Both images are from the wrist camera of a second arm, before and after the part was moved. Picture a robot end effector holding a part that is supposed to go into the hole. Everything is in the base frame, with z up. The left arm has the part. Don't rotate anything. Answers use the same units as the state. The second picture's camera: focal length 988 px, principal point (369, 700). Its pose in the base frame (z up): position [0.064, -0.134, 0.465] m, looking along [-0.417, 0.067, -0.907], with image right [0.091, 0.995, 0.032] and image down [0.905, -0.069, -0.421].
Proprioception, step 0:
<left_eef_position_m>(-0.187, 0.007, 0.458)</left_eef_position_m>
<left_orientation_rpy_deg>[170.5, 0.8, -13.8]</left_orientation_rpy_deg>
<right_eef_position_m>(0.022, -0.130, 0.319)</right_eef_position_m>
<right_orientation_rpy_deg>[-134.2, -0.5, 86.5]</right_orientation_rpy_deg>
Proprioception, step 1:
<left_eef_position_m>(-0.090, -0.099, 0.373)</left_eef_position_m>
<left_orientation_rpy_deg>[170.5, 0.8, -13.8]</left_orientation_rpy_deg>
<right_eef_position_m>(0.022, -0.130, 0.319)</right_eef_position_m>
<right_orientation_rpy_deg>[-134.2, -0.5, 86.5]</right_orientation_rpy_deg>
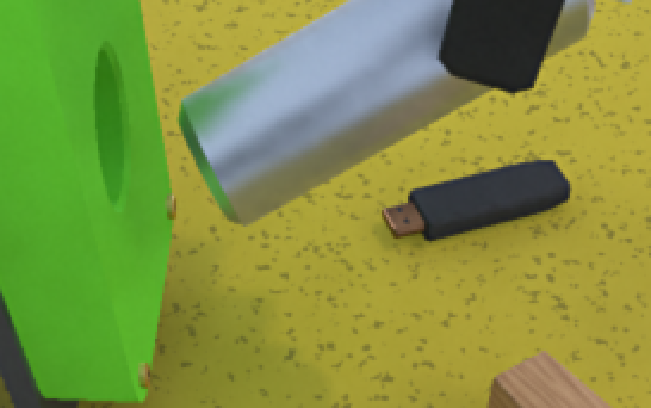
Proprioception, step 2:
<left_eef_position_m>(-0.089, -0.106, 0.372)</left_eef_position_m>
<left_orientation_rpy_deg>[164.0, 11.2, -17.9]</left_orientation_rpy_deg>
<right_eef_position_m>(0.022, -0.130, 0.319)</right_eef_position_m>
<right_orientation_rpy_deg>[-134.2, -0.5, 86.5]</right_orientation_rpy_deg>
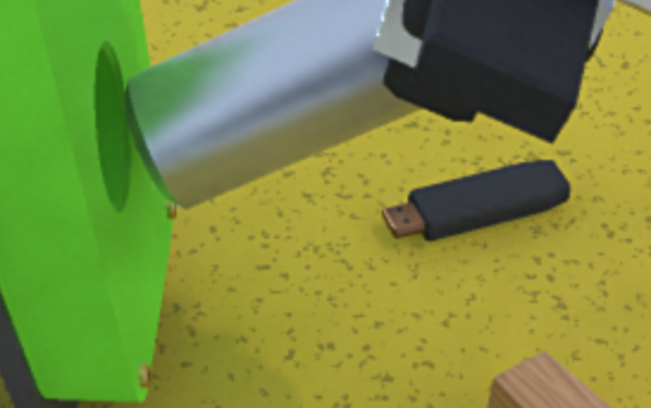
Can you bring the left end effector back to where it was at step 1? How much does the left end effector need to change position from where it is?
(-0.001, 0.007, 0.001)
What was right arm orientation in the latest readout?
[-134.2, -0.5, 86.5]
